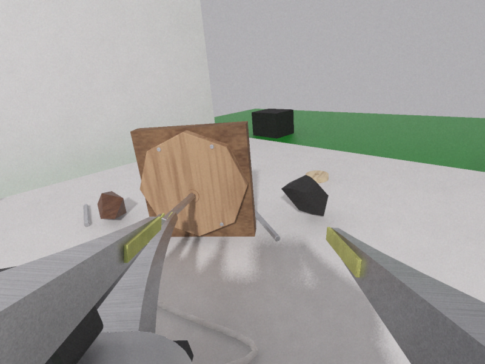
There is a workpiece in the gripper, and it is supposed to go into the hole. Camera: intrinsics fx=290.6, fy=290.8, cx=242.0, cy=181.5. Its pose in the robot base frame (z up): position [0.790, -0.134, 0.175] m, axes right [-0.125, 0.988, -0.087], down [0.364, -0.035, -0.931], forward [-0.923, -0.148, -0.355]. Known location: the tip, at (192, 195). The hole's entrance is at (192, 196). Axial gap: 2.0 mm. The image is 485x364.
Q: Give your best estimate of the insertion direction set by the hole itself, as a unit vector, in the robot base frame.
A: [-1.00, 0.01, 0.00]

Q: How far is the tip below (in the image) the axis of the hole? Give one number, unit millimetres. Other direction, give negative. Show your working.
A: Tip at (192, 195), hole at (192, 196)
Gap along the axis ≈ 2.0 mm
Pushed straight in, it lands at (192, 195)
Its miss has a component of 1.1 px toward the top of the picture
Scale that way ≈ 0.87 px/mm
Offset = 1.1 / 0.87 = 1.3 mm
Answer: -1.3

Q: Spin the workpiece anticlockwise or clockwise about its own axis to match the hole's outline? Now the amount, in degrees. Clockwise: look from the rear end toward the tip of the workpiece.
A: Unclear from this view: probably between 38 degrees clockwise and 2 degrees clockwise. A closer look or another angle would help.

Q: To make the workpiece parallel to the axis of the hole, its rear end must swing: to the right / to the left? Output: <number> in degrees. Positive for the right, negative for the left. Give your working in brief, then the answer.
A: Tip at (192, 195)
50 mm back along its center line: (173, 213)
If it were straight, that would be at (175, 219)
The difference has a component of 1.6 px to the left
At about 1.09 px/mm, that's 1.6 / 1.09 = 1.5 mm
Its rear end leans asin(1.5 / 50) = 2° that way, so its tip points to the right
Answer: +2

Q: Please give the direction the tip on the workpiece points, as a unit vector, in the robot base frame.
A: [-0.99, 0.03, -0.12]

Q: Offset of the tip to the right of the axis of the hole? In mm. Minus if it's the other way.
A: +0.7

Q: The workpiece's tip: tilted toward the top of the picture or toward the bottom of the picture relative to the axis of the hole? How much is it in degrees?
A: Down, 7 degrees

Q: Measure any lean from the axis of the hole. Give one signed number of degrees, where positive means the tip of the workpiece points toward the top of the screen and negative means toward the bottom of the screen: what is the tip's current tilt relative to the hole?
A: -7

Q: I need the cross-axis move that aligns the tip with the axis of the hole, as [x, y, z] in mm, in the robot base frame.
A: [0.0, -0.8, -1.2]

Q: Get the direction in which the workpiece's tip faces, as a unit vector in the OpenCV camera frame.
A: [0.16, -0.25, 0.95]

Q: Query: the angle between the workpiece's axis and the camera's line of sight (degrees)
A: 26 degrees

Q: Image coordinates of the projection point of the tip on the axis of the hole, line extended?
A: (191, 197)
